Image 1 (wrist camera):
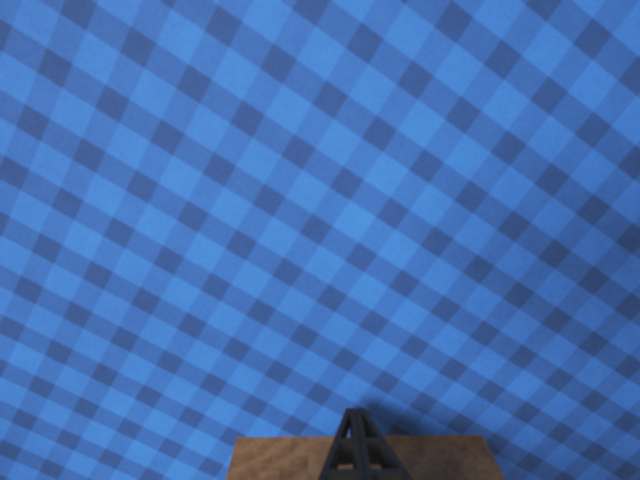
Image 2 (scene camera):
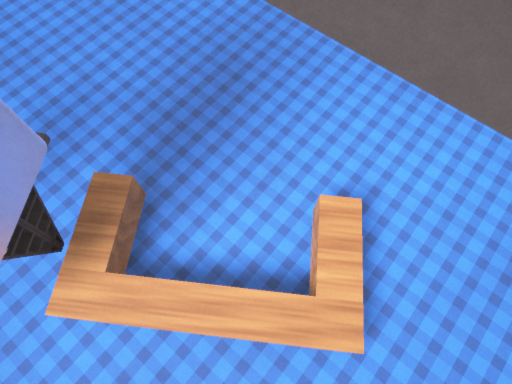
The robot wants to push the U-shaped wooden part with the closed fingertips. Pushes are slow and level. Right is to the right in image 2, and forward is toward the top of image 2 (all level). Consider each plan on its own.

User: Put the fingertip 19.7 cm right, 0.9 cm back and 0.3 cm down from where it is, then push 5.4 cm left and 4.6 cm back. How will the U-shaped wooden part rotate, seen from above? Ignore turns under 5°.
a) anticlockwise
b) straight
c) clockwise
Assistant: c

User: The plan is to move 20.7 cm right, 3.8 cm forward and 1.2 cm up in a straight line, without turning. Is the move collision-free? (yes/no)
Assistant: no

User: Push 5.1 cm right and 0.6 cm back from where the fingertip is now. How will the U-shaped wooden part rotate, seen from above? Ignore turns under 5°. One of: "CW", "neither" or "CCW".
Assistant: neither
